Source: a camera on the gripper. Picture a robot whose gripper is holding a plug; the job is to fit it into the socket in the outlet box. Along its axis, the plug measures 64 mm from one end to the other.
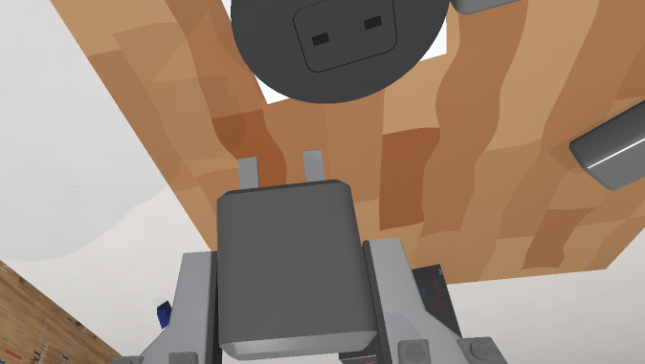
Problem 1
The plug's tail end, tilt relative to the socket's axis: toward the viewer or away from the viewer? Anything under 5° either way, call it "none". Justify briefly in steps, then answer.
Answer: If it were straight, the plug would be seen about 46° from end-on
It's seen about 58° from end-on
Its tail end leans 58 - 46 = 12° away from the viewer, so its tip points toward the viewer
=> away

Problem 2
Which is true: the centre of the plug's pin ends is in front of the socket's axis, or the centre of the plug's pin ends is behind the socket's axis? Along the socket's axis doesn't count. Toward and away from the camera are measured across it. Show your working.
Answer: Tip at [279, 156], socket at [346, 31]
Gap along the axis ≈ 60.8 mm
Pushed straight in, it lands at [275, 55]
Its miss has a component of 10.8 px away from the viewer
Scale that way ≈ 2.1 px/mm
Offset = 10.8 / 2.1 = 5.1 mm
=> behind

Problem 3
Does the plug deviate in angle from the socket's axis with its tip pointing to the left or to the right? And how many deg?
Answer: left, 1°

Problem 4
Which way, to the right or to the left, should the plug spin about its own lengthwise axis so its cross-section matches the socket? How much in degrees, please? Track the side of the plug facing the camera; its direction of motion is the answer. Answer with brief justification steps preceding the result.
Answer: Across its tip, its midline runs from [239, 160] to [320, 151]
Matched to the socket, that would run from [241, 165] to [319, 146]
So it's rolled about 13° to the right
=> left, 13°

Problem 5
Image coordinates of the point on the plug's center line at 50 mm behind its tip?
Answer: [294, 301]

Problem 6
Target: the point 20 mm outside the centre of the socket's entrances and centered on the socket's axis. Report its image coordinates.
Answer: [352, 59]

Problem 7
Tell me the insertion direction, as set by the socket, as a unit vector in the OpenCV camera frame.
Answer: [-0.01, -0.79, 0.62]

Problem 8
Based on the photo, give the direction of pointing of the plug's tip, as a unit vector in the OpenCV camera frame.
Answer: [-0.07, -0.89, 0.45]

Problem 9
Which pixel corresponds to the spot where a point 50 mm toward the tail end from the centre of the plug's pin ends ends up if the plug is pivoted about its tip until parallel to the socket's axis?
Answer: [284, 290]
